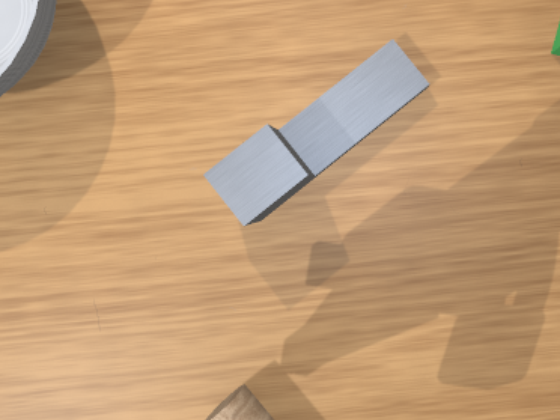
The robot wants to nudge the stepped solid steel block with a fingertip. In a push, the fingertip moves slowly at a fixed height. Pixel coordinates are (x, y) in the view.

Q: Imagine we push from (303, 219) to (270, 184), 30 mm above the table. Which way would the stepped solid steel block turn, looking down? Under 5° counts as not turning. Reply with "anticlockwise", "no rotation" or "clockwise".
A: clockwise
